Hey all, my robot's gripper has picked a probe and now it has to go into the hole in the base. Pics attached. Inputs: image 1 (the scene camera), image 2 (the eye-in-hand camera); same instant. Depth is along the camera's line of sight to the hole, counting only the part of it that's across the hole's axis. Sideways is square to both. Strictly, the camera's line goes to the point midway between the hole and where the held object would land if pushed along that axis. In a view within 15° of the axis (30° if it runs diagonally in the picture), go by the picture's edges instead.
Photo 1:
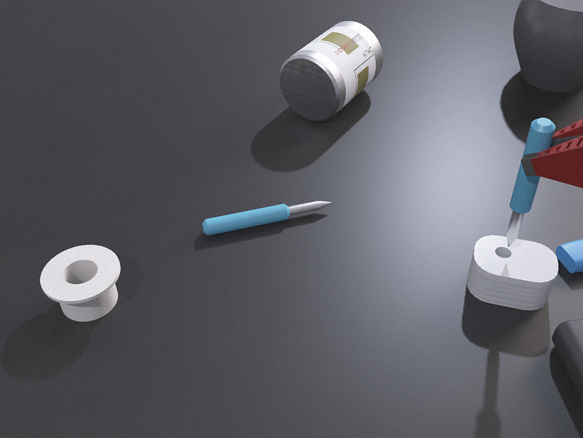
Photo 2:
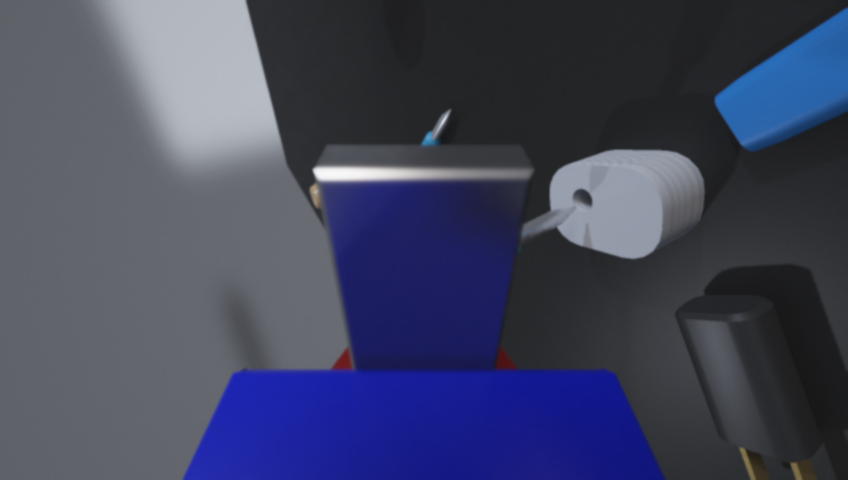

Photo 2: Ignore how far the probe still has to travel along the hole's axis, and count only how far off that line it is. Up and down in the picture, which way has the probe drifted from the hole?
Down
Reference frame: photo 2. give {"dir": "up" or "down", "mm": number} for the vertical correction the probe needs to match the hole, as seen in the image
{"dir": "up", "mm": 1.4}
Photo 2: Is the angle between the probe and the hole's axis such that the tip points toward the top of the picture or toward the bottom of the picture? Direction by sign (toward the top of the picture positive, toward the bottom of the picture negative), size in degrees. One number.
3.8
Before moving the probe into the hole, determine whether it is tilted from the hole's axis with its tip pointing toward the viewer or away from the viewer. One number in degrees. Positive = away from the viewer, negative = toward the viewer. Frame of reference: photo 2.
-3.3
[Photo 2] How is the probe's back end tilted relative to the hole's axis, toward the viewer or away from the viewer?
away
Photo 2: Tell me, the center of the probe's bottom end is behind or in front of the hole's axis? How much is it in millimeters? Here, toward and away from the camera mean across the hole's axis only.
in front, 1.1 mm
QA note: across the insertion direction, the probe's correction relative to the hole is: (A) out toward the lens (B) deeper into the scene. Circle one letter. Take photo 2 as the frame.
B
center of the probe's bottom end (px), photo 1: (508, 246)
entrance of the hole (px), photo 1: (503, 252)
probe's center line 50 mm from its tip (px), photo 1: (529, 173)
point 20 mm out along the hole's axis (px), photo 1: (511, 223)
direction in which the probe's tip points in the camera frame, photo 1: [0.06, 0.69, 0.72]
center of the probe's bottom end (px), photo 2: (575, 207)
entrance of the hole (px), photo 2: (582, 200)
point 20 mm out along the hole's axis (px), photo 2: (539, 217)
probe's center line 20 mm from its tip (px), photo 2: (530, 230)
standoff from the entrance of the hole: 5.4 mm
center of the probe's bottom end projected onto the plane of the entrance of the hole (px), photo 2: (586, 203)
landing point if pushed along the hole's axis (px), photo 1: (506, 253)
